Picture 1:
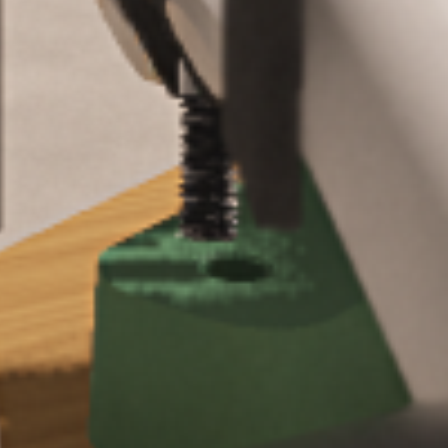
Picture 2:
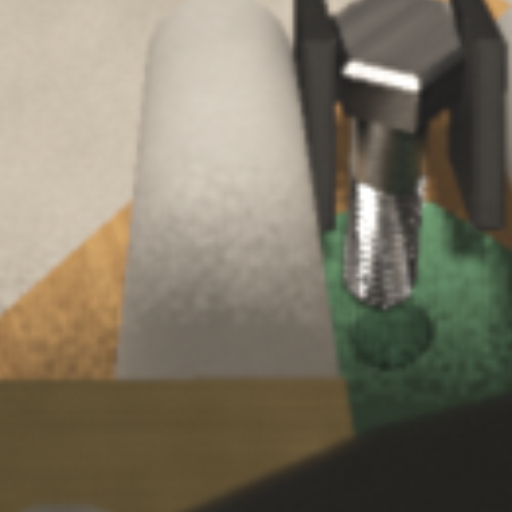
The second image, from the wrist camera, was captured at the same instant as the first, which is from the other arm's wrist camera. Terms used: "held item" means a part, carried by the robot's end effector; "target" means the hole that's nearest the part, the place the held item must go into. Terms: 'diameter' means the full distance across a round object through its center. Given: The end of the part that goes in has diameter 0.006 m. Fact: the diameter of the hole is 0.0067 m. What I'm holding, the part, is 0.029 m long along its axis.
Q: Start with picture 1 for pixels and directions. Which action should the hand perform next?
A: Tilt the part's rear end 3 deg right and 15 deg to the near side, pivoting on its tip. Shift the part 2.7 mm right and 0.9 mm to the far side. Then guide it straight in.
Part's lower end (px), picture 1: (207, 238)
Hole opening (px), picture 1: (234, 266)
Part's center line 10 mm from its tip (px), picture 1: (208, 133)
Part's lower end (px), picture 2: (380, 278)
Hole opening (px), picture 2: (391, 330)
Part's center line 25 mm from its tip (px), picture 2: (395, 65)
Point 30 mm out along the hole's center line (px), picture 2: (301, 77)
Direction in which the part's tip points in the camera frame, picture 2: [0.01, 0.78, 0.62]
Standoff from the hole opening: 3.0 mm
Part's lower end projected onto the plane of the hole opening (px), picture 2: (388, 301)
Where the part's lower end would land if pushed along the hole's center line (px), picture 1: (206, 267)
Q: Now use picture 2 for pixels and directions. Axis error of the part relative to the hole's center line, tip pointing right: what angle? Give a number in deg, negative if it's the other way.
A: -14
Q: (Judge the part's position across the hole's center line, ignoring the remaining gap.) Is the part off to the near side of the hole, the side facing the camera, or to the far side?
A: far
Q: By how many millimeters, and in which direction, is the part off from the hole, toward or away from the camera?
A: 2.8 mm away from the camera
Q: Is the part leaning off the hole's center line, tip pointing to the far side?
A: Yes
